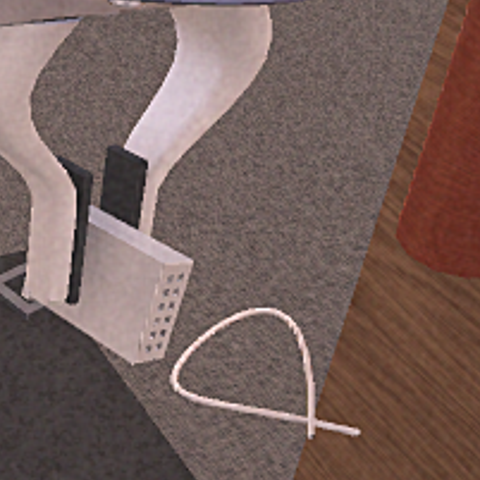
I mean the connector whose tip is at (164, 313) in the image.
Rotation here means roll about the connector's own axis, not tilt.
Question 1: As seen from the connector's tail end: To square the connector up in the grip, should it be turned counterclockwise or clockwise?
clockwise
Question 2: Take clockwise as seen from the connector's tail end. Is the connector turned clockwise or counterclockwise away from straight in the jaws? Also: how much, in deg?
11° counterclockwise
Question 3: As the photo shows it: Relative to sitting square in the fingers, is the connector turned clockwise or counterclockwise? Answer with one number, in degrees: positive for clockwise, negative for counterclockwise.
11
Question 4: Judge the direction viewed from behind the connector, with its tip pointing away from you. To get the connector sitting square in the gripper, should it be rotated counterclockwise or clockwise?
clockwise
